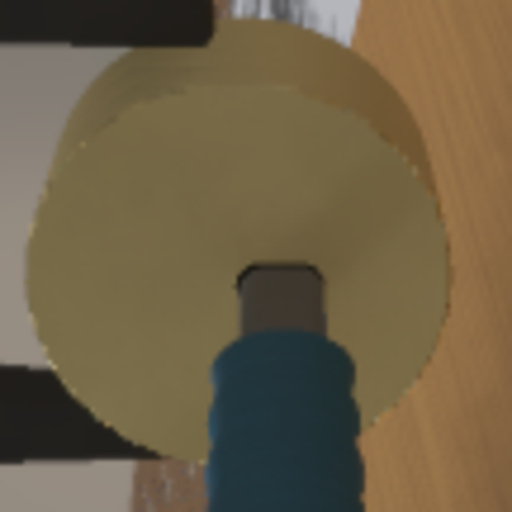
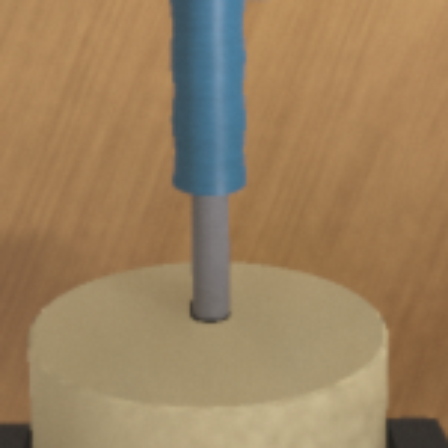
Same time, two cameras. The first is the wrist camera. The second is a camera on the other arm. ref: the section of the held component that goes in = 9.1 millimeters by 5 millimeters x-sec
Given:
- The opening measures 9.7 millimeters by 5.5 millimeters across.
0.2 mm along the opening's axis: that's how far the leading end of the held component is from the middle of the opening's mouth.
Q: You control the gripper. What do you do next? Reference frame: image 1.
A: It's lined up and straight, so slide it straight in.
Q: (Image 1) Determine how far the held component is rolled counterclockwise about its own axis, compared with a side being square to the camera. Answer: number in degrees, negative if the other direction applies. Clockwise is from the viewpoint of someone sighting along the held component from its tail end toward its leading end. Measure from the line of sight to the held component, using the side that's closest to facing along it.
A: 0
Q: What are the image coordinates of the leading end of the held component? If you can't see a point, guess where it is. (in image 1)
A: (282, 287)
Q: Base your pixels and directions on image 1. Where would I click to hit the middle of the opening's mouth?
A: (280, 285)
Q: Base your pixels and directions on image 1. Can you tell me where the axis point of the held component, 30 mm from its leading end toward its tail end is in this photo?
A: (284, 447)
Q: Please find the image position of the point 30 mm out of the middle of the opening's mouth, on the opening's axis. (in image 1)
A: (281, 444)
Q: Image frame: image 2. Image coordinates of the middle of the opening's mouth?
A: (209, 308)
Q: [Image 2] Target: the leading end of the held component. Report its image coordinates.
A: (211, 306)
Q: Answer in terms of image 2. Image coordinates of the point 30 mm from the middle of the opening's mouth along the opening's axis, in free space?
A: (206, 90)
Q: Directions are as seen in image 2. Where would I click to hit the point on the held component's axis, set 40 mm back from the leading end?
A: (207, 13)
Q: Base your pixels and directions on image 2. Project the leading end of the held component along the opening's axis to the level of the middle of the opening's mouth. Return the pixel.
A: (211, 307)
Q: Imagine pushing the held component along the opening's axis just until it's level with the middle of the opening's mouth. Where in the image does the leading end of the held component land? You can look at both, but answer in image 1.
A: (282, 287)
